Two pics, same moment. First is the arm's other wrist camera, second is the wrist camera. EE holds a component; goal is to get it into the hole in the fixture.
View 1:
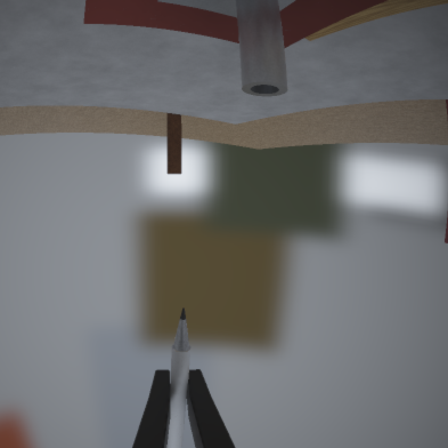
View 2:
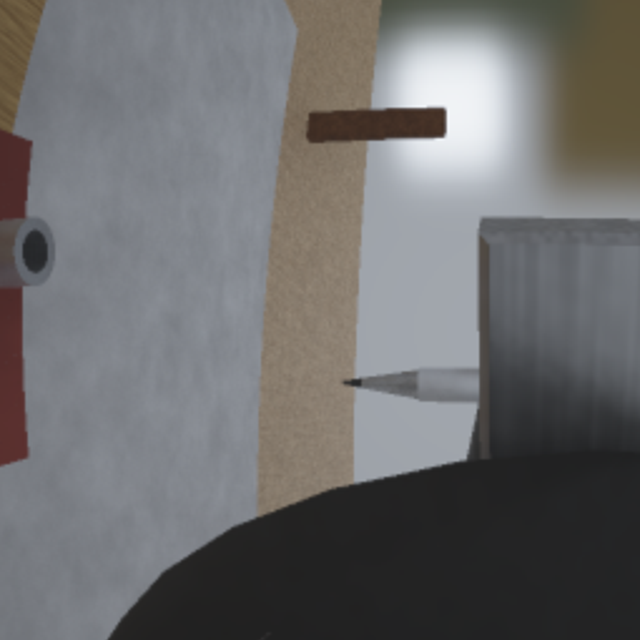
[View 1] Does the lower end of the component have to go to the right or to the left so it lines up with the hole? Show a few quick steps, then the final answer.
Leading end at [183, 308], hole at [264, 89]
Gap along the axis ≈ 80.4 mm
Pushed straight in, it lands at [184, 77]
Its miss has a component of 80.4 px to the left
Scale that way ≈ 2.87 px/mm
Offset = 80.4 / 2.87 = 28.0 mm
=> right

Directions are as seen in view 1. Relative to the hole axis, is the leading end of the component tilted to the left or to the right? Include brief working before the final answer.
Leading end at [183, 308]
50 mm back along its center line: [177, 411]
If it were straight, that would be at [180, 414]
The difference has a component of 4.2 px to the left
At about 2.28 px/mm, that's 4.2 / 2.28 = 1.8 mm
Its rear end leans asin(1.8 / 50) = 2° that way, so its leading end points to the right
=> right

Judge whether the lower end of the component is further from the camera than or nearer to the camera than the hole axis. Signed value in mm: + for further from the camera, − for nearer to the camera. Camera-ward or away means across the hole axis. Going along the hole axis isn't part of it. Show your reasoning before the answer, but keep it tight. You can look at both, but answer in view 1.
View 1: leading end at [183, 308], hole at [264, 89]
View 2: leading end at [342, 382], hole at [35, 251]
Let g be the gap along the axis, d the offset away from view 1's camera, and s the offset to the right in view 1
s ≈ -28.0 mm
In view 1 it looks 70.6 mm out along the axis: 0.94 g + 0.33 d + 0.04 s = 70.6
In view 2 it looks 30.4 mm across the axis (down is positive): -0.35 d - 0.93 s = 30.4
Solving: g = 80.7 mm, d = -12.5 mm
=> -12.5
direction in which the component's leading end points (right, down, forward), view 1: [0.03, -0.95, -0.30]
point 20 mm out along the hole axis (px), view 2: [97, 247]
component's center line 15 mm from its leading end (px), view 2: [413, 384]
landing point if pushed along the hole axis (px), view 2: [41, 374]
